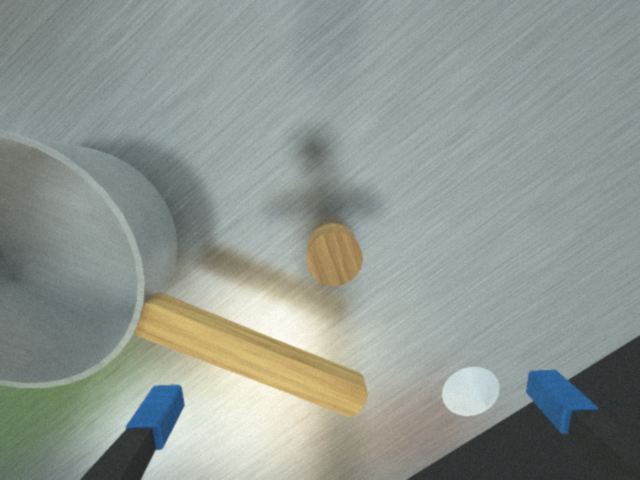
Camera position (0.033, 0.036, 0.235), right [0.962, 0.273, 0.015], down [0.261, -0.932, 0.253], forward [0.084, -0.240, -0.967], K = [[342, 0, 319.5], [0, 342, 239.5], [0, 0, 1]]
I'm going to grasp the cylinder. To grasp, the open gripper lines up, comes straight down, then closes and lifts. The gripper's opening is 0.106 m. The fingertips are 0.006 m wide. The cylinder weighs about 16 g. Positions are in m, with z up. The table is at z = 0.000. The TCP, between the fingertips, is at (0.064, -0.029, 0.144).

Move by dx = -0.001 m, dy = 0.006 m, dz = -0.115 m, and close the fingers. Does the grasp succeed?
No.

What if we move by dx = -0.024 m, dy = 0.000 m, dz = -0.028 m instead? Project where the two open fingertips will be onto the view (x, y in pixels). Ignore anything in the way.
(148, 330) and (425, 319)

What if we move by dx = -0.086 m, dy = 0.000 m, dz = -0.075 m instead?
(69, 253) and (281, 245)

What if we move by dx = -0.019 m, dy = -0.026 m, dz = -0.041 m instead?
(163, 370) and (405, 361)

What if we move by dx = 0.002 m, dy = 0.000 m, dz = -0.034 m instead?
(220, 337) and (480, 327)

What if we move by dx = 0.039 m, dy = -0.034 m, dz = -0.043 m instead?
(289, 409) and (516, 400)

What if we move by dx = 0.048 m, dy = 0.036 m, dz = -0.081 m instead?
(344, 251) and (545, 243)
